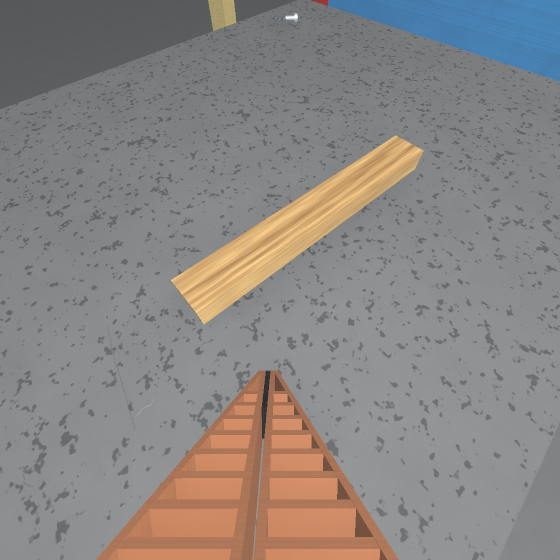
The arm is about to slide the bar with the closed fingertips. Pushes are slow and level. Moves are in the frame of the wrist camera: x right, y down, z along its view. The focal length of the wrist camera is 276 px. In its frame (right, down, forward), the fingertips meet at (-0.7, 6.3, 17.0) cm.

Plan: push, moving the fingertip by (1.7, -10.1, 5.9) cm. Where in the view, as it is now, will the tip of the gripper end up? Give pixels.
(291, 234)

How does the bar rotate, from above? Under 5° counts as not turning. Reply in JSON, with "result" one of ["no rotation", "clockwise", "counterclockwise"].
{"result": "clockwise"}

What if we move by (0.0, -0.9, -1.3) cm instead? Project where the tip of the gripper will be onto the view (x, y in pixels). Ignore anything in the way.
(267, 376)

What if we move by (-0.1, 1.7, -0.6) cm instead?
(266, 414)

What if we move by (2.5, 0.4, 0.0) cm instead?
(308, 390)
